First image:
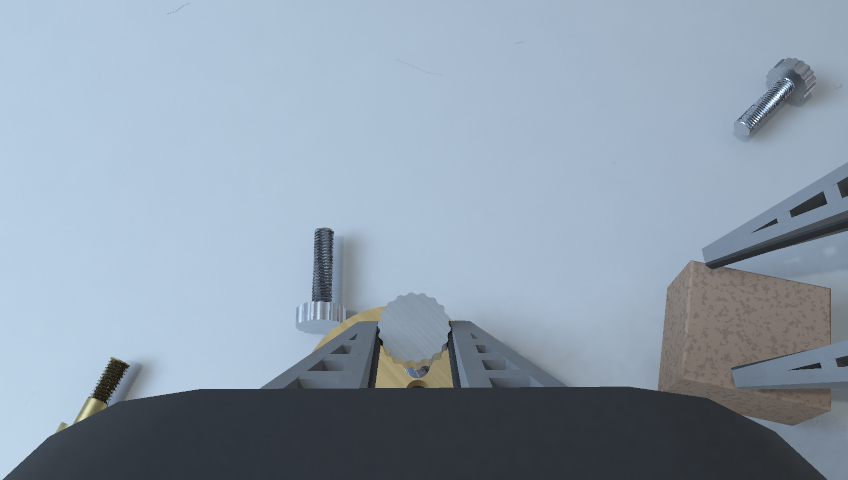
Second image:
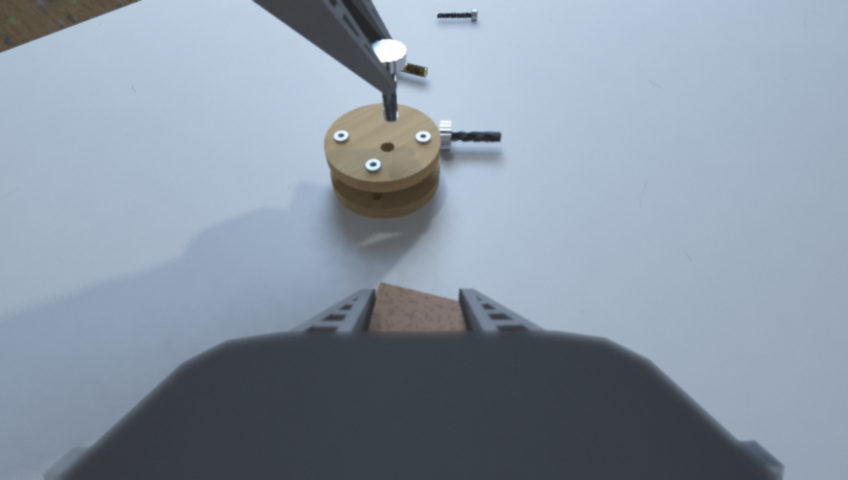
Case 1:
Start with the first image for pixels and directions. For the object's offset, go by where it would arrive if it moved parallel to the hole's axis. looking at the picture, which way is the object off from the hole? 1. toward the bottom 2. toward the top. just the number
2
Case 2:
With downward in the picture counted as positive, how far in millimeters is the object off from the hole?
-2 mm
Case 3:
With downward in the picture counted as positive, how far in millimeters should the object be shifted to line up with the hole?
+2 mm
